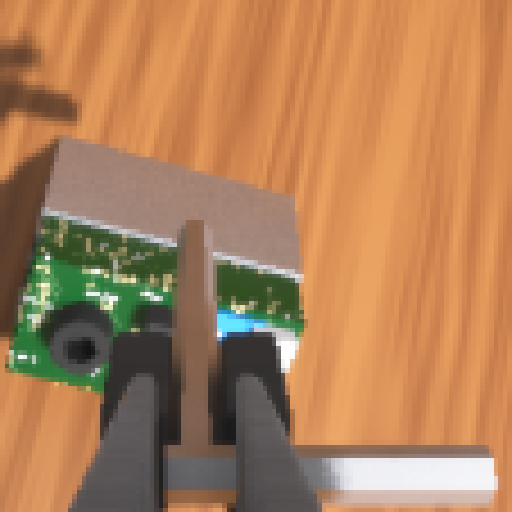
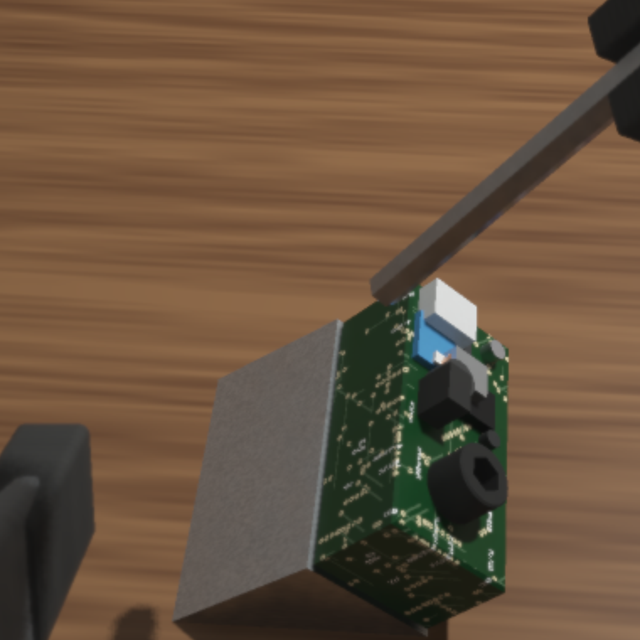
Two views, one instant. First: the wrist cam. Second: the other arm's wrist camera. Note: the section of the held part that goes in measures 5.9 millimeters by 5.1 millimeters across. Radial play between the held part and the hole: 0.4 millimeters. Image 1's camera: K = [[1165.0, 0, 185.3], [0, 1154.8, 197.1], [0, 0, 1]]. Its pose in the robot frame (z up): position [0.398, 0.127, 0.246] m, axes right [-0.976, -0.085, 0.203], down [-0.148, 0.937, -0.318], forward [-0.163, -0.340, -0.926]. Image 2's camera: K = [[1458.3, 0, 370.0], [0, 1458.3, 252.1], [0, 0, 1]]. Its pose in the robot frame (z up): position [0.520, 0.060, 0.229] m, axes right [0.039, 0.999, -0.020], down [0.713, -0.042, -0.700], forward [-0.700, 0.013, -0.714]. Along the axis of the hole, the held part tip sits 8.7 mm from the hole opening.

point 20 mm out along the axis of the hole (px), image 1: x=70, y=411
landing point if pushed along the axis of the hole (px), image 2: x=345, y=316
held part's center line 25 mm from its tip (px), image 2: x=478, y=209
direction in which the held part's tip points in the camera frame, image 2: [-0.56, 0.50, 0.66]

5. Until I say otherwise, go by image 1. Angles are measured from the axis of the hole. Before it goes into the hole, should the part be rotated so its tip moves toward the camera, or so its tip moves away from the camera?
It should be rotated so its tip moves toward the camera.

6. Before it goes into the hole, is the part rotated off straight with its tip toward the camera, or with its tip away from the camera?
It's rotated with its tip away from the camera.

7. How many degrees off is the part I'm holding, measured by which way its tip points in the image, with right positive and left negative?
2°

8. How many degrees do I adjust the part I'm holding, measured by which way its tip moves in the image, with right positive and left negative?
-2°

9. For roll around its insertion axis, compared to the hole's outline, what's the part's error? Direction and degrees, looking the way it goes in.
Counterclockwise 17°
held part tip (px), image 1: x=195, y=234
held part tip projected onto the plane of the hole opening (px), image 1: x=194, y=212
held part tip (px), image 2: x=382, y=292
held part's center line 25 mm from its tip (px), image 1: x=195, y=282
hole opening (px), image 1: x=79, y=349
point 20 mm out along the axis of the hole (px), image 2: x=578, y=425
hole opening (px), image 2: x=486, y=473
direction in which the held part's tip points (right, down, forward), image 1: [0.01, -0.26, 0.97]

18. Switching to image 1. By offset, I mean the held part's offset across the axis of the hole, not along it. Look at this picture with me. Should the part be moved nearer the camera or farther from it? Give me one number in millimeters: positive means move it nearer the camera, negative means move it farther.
-30 mm

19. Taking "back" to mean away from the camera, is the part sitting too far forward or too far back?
too far forward

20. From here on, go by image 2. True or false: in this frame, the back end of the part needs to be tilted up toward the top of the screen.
False

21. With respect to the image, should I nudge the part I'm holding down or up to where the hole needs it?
down
